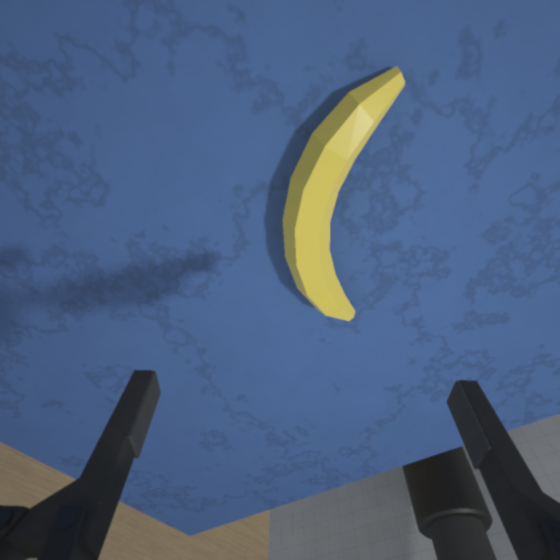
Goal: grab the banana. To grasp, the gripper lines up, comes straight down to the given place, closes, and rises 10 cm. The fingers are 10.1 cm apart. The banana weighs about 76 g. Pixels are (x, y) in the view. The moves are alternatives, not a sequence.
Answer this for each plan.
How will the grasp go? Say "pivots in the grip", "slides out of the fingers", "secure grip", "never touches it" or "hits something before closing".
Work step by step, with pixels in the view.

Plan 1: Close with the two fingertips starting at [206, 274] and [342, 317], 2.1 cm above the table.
Way in: clear.
The fingers overlap it by 0.2 cm from their tips.
They meet a corner or a slope.
That's too steep for friction to hold.
Answer: slides out of the fingers

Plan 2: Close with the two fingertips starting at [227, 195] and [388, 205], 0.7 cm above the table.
Way in: clear.
The fingers overlap it by 1.9 cm from their tips.
Width at the pads: 3.0 cm
Once gripped, the pads press on it about 5° from head-on.
Weight: about 76 g
Center of mass: [322, 221], 1.4 cm horizontally from the middle of where it's gripped
The pads can hold that.
Answer: secure grip

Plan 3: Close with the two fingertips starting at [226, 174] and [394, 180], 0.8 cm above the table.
Way in: clear.
The fingers overlap it by 1.8 cm from their tips.
Width at the pads: 3.2 cm
Once gripped, the pads press on it about 10° from head-on.
Weight: about 76 g
Center of mass: [322, 221], 2.6 cm horizontally from the middle of where it's gripped
The pads can hold that.
Answer: secure grip

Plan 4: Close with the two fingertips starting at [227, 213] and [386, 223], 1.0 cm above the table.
Way in: clear.
The fingers overlap it by 1.6 cm from their tips.
Width at the pads: 2.9 cm
Once gripped, the pads press on it head-on.
Weight: about 76 g
Center of mass: [322, 221], 1.0 cm horizontally from the middle of where it's gripped
The pads can hold that.
Answer: secure grip
